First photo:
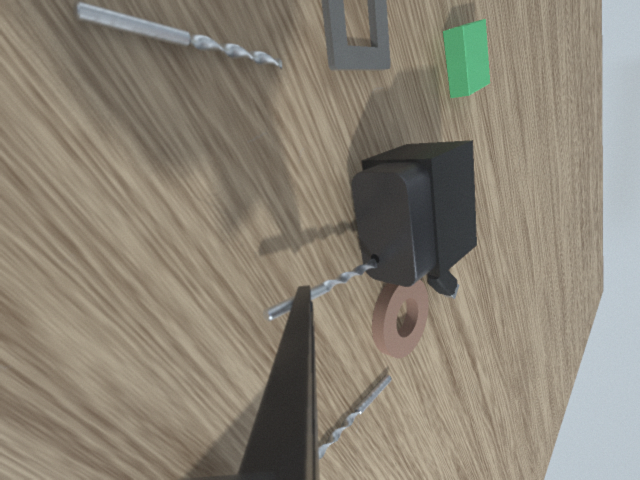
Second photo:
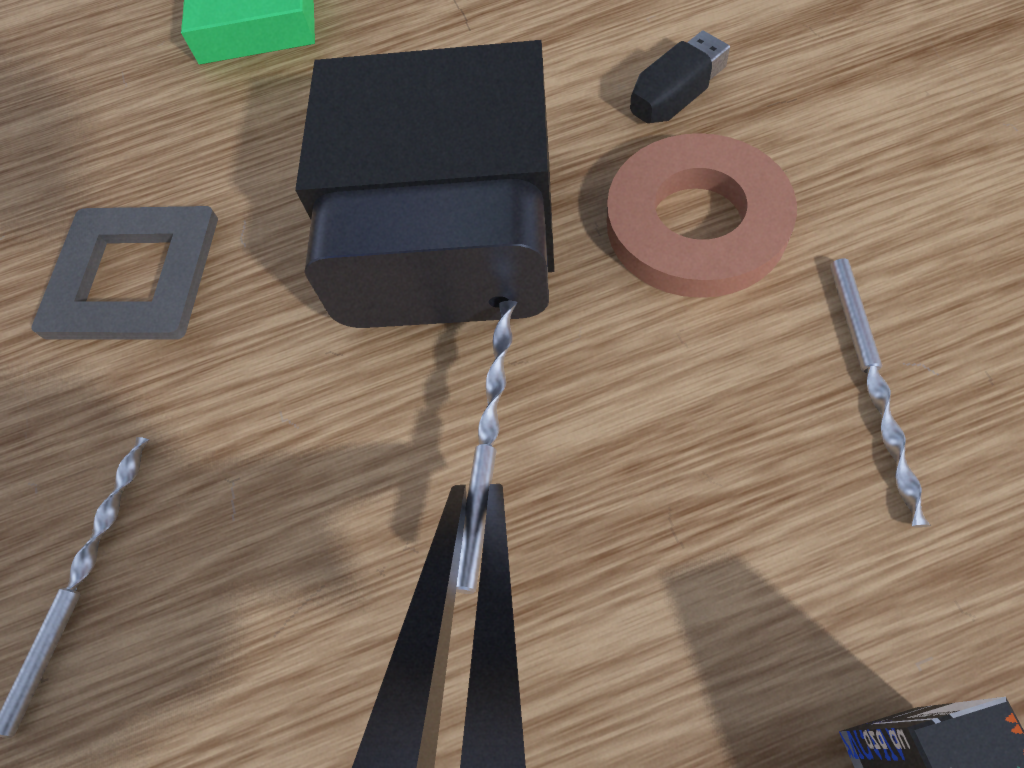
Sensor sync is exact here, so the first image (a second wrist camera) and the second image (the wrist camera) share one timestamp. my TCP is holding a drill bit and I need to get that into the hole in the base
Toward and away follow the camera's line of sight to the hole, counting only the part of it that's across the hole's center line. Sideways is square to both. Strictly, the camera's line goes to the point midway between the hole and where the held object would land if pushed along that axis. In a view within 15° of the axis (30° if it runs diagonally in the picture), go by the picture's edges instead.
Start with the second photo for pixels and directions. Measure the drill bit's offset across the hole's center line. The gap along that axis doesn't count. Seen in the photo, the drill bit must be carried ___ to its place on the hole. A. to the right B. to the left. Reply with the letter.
B
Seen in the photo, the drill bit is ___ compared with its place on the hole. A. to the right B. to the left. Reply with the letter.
A
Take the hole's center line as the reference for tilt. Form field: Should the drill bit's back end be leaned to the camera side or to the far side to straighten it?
The back end should be leaned 2° to the far side.
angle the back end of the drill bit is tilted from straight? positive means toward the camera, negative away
+2°
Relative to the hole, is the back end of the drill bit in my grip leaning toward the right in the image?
No
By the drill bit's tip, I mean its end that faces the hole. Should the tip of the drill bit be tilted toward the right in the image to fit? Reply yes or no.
no
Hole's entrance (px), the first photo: (375, 258)
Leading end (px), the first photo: (374, 263)
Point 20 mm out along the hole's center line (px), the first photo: (348, 276)
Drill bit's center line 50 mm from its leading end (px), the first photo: (302, 298)
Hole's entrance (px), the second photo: (499, 302)
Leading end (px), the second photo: (508, 303)
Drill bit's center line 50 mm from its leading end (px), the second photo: (477, 501)
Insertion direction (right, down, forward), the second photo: [-0.02, -0.90, 0.44]
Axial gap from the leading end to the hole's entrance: 0 mm
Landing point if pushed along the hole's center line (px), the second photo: (508, 301)
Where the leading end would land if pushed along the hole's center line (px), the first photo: (375, 262)
